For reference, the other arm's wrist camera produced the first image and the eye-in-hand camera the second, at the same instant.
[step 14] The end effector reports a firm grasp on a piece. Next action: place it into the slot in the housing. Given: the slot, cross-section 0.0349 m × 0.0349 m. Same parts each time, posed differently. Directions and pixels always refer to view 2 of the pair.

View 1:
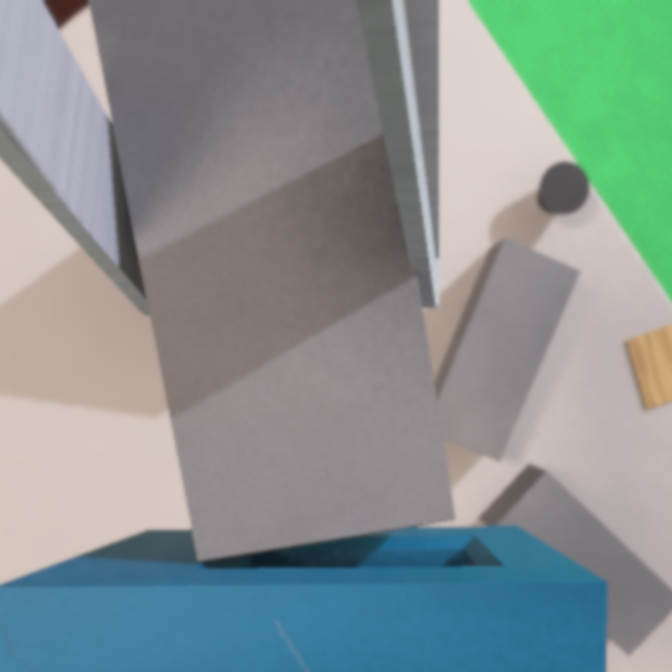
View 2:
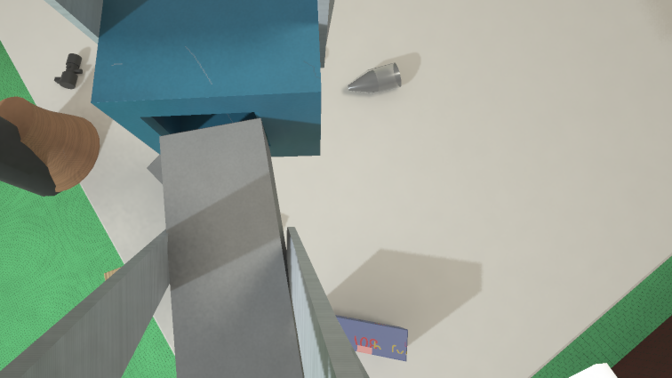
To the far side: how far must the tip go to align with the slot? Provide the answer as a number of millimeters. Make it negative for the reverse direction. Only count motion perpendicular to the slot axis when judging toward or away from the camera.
-0.5
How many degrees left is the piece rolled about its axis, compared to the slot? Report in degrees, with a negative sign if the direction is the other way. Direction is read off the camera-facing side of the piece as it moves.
-1
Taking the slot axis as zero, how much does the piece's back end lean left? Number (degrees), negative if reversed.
-8
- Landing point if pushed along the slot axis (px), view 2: (220, 133)

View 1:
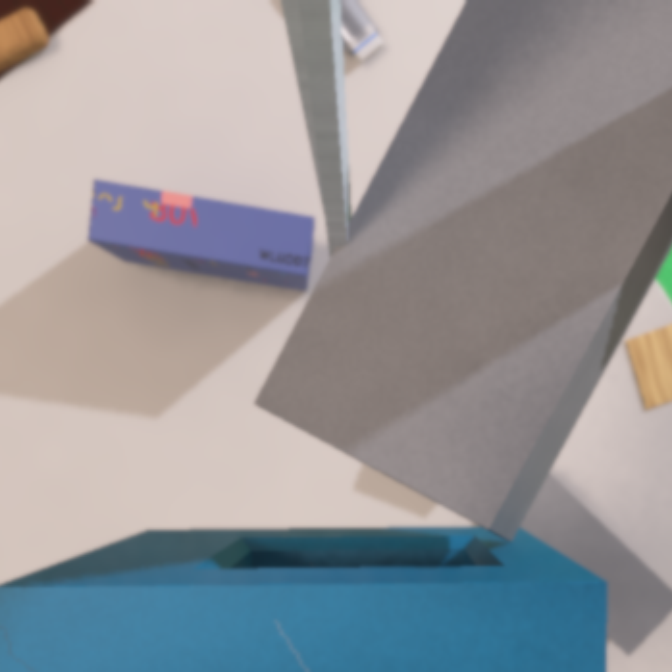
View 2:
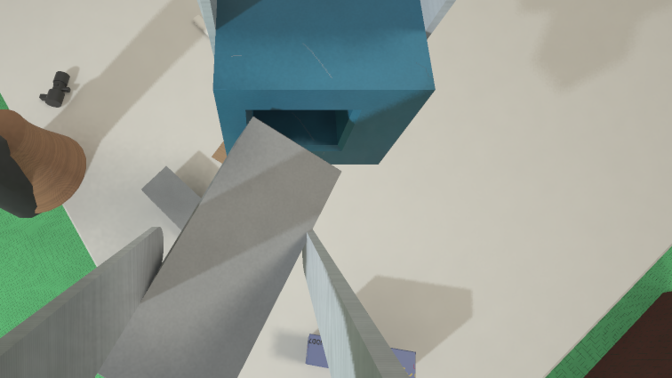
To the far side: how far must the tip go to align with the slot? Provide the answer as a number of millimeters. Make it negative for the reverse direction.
4.9
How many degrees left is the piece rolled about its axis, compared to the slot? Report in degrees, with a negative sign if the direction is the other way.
-14
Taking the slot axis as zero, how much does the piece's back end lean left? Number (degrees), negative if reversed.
29
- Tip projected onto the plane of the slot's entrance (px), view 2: (283, 127)

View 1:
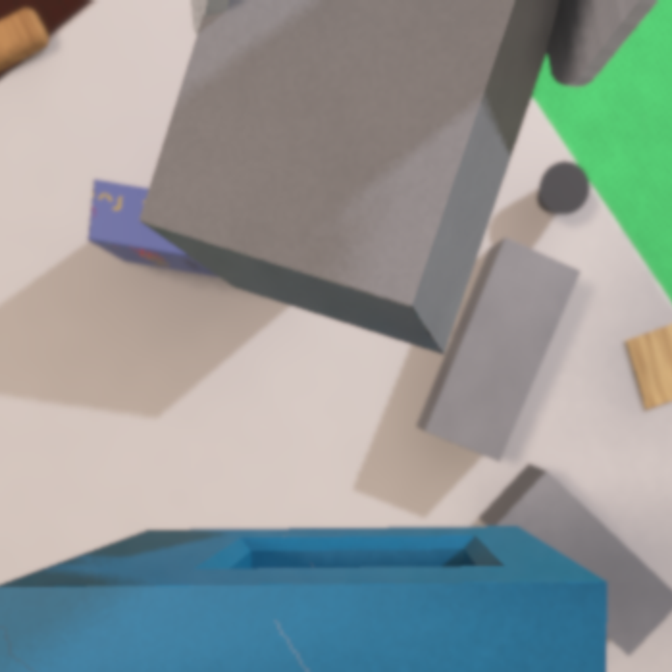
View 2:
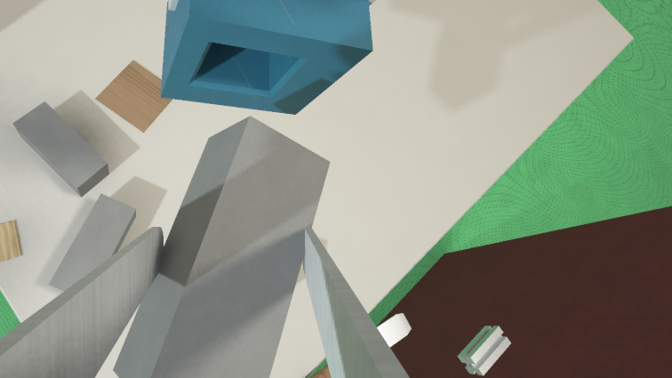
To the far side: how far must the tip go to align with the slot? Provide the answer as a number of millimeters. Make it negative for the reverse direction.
8.8
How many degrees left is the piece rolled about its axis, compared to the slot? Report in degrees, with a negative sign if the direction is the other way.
-10
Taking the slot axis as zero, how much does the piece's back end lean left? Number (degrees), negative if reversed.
18
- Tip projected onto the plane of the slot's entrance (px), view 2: (265, 63)
